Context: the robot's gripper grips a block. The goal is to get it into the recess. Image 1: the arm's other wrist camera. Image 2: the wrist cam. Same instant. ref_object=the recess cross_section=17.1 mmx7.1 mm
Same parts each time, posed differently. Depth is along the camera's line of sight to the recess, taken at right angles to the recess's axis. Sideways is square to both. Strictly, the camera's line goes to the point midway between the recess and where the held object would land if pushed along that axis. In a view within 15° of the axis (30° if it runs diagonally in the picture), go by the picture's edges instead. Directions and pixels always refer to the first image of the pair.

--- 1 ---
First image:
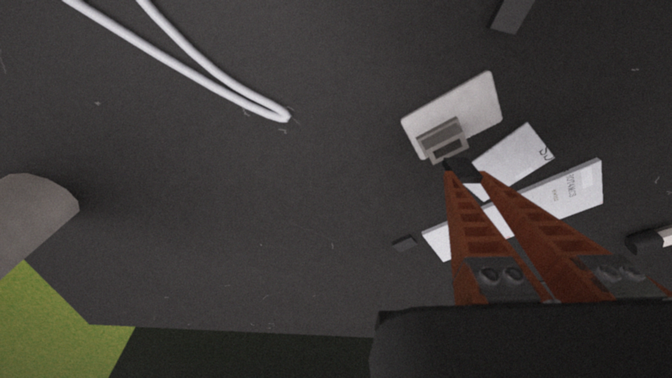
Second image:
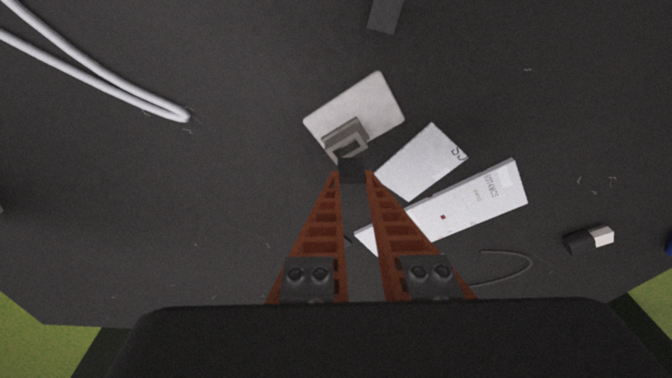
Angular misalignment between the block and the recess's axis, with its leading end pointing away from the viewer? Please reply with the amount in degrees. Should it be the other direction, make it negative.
1
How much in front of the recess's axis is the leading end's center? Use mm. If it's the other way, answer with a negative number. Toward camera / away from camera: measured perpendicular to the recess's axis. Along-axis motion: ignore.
-2.7
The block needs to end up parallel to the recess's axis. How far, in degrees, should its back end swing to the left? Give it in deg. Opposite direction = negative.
1
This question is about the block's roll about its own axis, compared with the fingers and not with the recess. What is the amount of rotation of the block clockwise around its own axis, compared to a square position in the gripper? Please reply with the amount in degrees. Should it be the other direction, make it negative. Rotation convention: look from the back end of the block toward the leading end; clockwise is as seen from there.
0
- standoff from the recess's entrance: 9.4 mm

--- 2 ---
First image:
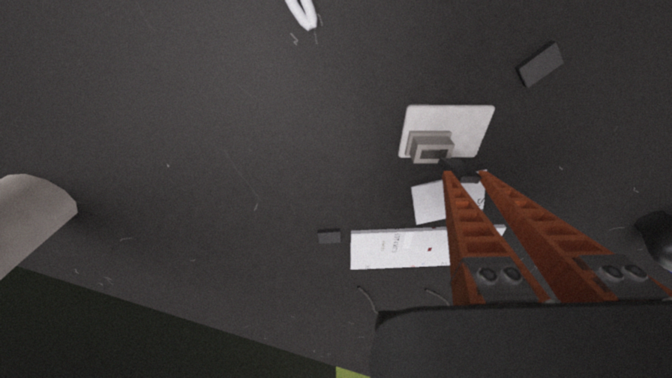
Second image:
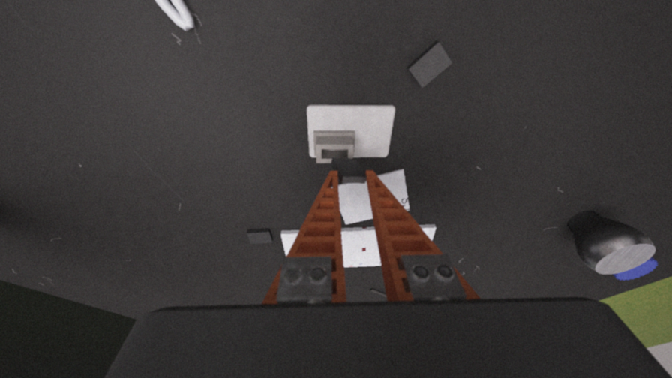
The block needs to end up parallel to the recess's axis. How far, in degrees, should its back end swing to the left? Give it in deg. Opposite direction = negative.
13
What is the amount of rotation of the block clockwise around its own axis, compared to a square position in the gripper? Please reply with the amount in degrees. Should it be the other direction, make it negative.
13
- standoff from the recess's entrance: 10.7 mm
